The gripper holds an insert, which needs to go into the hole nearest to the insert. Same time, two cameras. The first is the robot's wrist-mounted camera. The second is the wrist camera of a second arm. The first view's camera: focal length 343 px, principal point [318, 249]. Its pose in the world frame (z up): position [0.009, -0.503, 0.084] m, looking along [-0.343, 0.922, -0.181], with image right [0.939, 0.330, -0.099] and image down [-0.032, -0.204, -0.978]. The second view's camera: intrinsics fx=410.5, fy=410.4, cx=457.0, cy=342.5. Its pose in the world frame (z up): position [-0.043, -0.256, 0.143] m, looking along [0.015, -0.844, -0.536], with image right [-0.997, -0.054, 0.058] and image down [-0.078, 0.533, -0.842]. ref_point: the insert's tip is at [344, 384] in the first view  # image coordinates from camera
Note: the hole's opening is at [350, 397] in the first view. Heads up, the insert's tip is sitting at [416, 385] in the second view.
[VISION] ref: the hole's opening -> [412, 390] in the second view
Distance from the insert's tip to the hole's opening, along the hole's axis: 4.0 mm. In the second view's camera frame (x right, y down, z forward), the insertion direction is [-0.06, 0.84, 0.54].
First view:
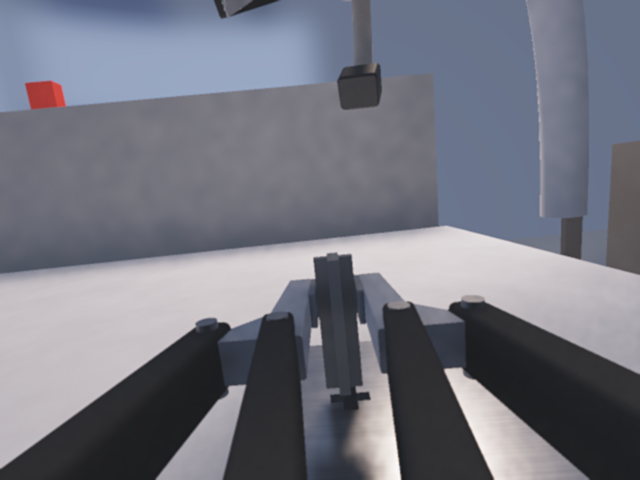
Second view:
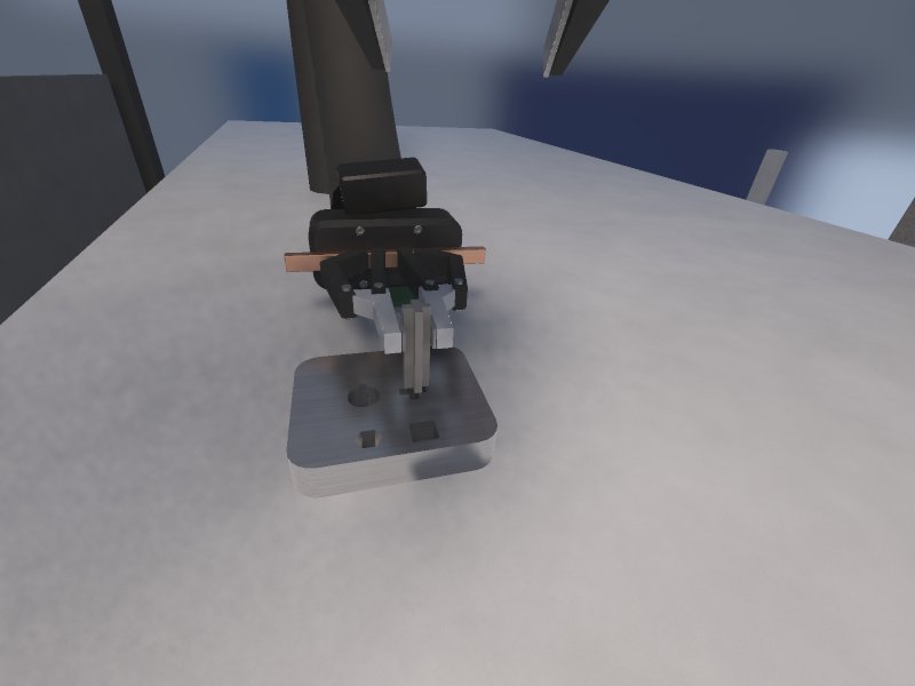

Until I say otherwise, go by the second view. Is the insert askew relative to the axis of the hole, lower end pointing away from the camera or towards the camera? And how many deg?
0.0°
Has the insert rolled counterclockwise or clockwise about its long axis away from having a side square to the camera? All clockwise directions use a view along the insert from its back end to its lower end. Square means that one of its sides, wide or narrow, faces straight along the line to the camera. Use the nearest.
counterclockwise
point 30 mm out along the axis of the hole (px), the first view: [342, 308]
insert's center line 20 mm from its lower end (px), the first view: [338, 325]
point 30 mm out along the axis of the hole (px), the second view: [412, 337]
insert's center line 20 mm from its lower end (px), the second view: [416, 349]
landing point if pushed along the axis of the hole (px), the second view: [416, 391]
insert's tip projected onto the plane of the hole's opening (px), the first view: [345, 395]
